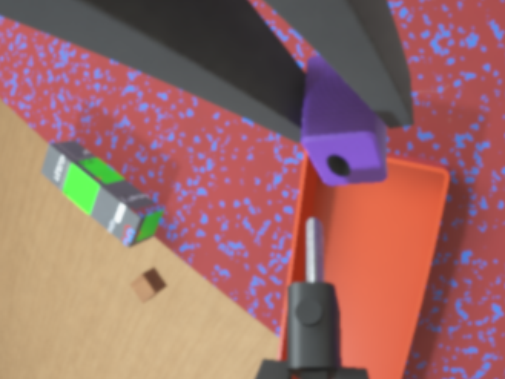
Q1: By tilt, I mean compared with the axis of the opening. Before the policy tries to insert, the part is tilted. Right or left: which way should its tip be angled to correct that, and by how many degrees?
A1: Right, 4.0 degrees
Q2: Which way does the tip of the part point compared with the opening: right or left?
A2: Left
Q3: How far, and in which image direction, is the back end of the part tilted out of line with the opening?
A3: 4.0° to the right
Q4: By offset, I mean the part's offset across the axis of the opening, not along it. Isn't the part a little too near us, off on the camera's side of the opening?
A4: No
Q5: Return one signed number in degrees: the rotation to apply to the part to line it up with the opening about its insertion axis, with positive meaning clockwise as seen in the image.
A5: -8.7
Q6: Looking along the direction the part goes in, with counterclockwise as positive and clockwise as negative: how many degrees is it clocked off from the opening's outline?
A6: -8.7°
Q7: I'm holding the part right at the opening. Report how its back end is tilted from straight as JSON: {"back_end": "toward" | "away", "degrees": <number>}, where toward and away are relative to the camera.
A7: {"back_end": "toward", "degrees": 5.8}
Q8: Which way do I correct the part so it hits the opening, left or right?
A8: right
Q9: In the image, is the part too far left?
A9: Yes
